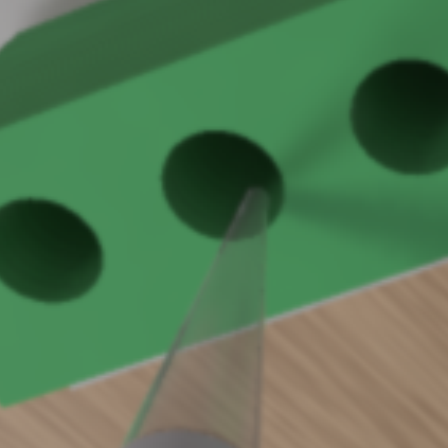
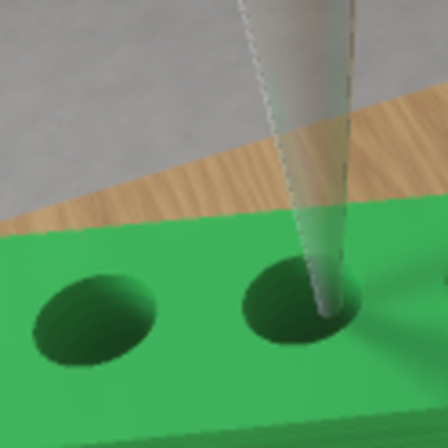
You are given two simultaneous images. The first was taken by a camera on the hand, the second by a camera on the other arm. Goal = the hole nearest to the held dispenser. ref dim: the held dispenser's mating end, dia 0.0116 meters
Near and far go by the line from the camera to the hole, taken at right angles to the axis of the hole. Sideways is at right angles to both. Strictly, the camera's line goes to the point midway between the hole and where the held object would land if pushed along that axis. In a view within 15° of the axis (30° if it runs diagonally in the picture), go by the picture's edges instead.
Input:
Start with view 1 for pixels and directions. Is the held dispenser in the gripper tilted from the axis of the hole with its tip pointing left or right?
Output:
Left
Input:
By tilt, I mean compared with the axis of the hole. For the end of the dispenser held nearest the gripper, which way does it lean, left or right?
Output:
right
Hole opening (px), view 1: (223, 186)
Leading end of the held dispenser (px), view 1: (257, 196)
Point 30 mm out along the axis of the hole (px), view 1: (147, 326)
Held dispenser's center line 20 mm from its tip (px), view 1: (235, 285)
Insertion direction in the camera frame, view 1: [0.00, -0.47, 0.88]
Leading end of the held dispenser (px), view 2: (330, 309)
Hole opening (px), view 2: (303, 298)
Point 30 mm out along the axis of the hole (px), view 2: (249, 92)
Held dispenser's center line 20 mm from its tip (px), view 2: (317, 184)
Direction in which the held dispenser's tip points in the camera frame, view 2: [-0.06, 0.67, 0.74]
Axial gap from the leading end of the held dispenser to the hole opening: 0.3 mm
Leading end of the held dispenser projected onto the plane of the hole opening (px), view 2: (330, 311)
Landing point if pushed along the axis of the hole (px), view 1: (257, 195)
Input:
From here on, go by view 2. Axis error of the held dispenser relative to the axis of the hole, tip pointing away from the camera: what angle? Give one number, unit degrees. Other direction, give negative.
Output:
3
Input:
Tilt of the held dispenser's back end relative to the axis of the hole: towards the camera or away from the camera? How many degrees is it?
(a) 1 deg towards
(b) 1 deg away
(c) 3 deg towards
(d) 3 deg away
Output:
c
